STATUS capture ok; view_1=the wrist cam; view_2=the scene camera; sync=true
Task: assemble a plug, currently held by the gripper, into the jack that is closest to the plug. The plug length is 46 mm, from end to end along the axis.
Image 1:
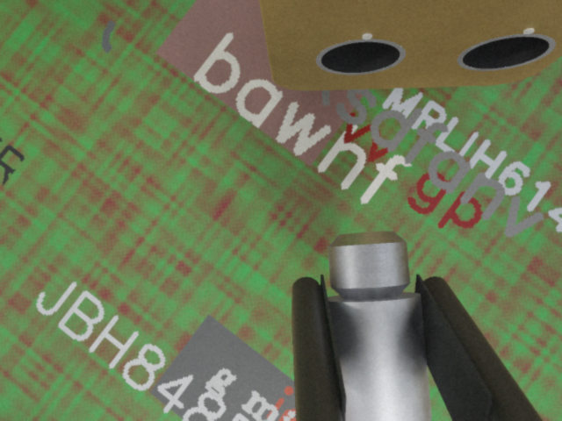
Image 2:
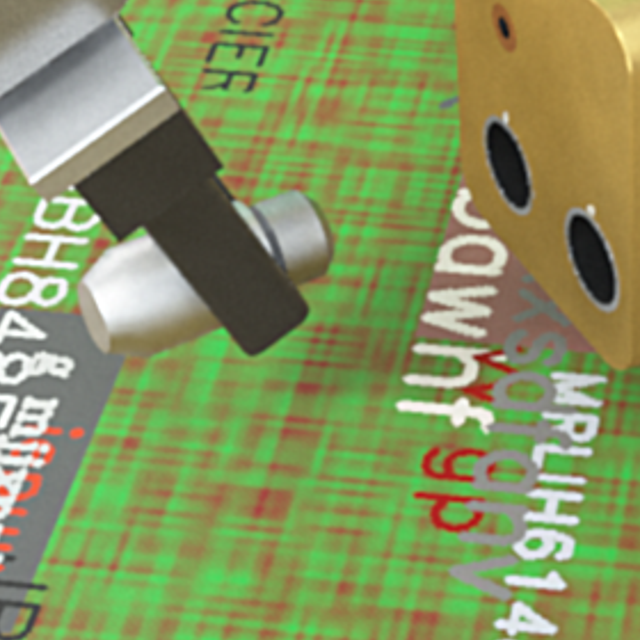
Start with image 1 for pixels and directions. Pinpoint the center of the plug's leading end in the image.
(365, 233)
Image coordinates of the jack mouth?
(360, 58)
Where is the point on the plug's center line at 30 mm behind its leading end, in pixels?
(376, 370)
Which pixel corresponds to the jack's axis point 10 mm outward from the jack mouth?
(361, 100)
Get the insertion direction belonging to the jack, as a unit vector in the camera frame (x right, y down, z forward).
[-0.02, -1.00, 0.09]
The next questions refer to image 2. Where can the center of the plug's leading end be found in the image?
(319, 228)
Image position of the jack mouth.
(508, 165)
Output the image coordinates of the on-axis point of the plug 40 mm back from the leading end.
(126, 304)
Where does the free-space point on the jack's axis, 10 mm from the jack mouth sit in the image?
(462, 181)
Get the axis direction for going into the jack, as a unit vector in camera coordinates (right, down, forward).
[0.87, -0.27, 0.41]
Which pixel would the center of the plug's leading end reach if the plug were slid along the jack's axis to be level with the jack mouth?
(507, 161)
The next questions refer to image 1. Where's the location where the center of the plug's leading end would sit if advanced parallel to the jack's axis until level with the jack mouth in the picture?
(360, 57)
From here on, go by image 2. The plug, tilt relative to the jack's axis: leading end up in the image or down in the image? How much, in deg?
up, 2°
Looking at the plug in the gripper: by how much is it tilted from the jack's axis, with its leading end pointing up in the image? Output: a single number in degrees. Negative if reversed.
2
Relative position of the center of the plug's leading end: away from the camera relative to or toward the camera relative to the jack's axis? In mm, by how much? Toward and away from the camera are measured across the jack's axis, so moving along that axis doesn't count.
toward, 0.5 mm
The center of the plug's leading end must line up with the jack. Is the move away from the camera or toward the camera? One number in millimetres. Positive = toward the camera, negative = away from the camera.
-0.5
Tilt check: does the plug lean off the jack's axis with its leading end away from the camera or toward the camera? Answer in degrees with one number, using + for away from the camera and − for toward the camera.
2
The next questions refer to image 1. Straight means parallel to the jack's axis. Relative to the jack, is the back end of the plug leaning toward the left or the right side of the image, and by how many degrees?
Toward the right side, 3 degrees
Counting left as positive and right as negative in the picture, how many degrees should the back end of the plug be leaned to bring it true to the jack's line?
3°
